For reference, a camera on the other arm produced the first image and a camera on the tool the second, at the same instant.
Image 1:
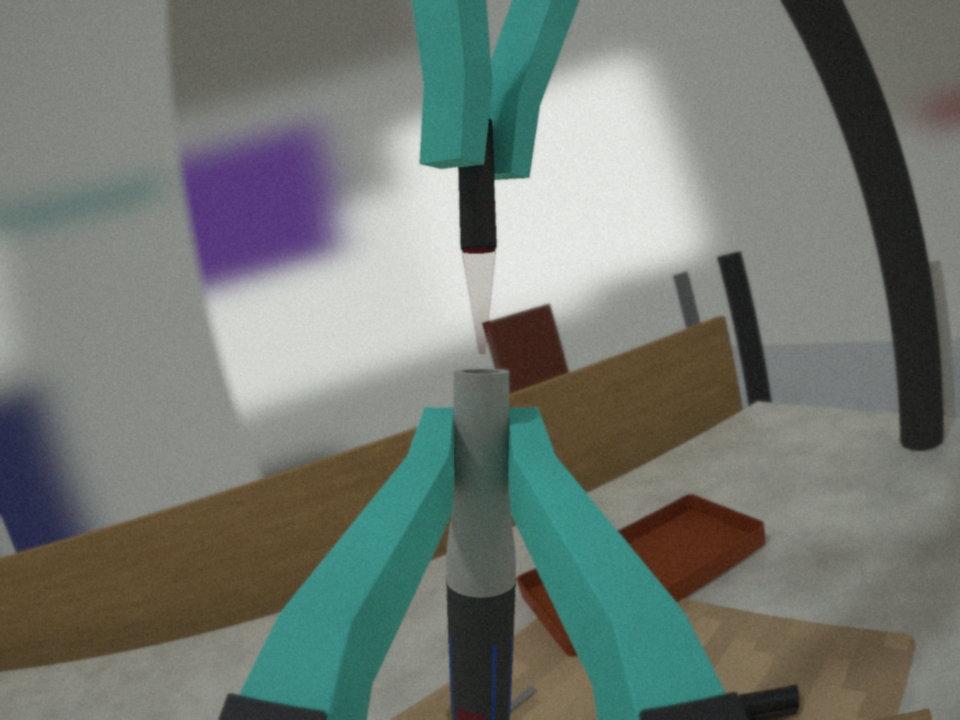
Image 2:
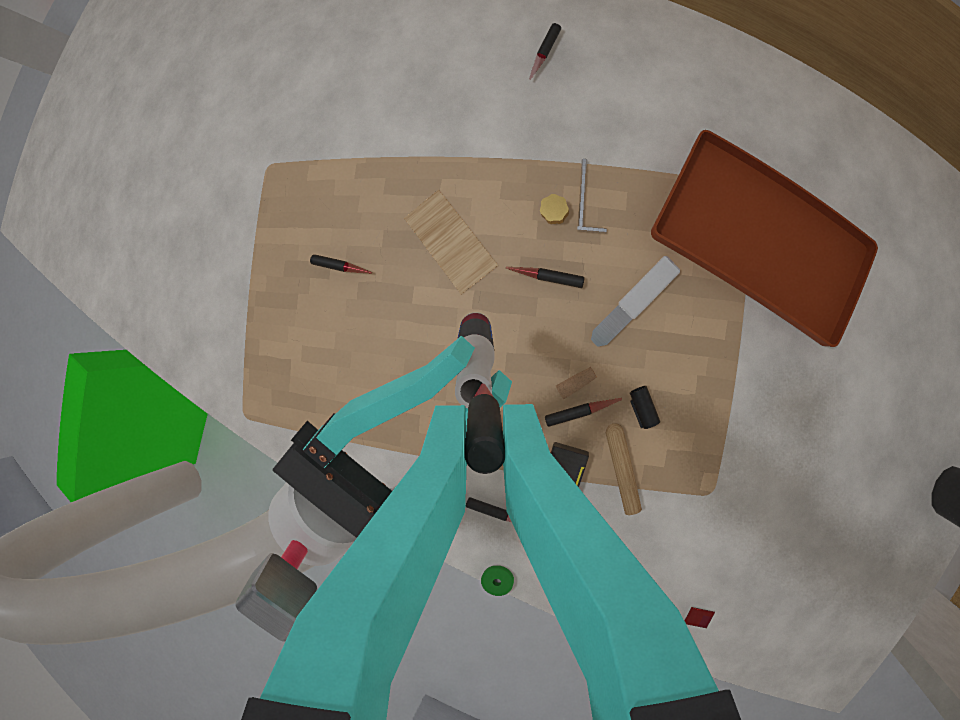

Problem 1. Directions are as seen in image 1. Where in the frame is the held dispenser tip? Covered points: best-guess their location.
(482, 353)

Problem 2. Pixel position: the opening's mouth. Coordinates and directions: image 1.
(481, 371)

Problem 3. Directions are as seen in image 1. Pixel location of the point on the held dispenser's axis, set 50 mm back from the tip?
(477, 202)

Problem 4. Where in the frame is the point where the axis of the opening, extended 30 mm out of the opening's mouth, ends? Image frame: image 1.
(481, 274)

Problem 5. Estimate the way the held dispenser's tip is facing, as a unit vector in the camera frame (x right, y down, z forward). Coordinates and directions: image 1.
[0.03, 1.00, 0.06]

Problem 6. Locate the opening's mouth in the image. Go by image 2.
(473, 391)

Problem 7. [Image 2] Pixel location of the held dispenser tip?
(483, 385)

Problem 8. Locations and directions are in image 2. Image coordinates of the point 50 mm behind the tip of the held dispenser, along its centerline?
(484, 422)

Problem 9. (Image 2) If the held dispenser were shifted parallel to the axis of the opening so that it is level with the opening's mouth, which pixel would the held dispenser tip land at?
(483, 382)

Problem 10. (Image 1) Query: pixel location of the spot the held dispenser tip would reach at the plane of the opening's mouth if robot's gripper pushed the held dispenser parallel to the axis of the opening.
(482, 369)

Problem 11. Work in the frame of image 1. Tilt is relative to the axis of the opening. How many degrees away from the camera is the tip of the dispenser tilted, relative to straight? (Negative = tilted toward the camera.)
-2°

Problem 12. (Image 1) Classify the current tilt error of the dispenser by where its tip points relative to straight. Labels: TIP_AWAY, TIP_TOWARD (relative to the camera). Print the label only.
TIP_TOWARD

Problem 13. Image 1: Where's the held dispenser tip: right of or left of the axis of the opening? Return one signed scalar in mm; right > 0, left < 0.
0

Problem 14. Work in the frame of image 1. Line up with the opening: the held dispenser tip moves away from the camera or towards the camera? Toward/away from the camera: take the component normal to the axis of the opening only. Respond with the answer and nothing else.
towards

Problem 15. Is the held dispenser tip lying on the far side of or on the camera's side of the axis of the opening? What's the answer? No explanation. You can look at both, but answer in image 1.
far side

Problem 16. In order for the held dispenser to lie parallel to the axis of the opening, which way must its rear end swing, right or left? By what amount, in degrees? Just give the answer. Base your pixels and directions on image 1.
right, 2 degrees
